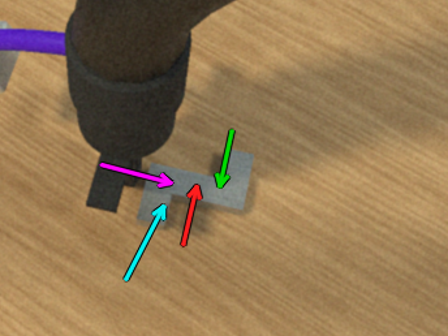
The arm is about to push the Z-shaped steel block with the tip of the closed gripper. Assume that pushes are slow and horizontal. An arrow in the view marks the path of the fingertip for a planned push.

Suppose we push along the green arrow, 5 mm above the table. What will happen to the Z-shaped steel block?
It slides, and turns clockwise by about 25° (seen from above).
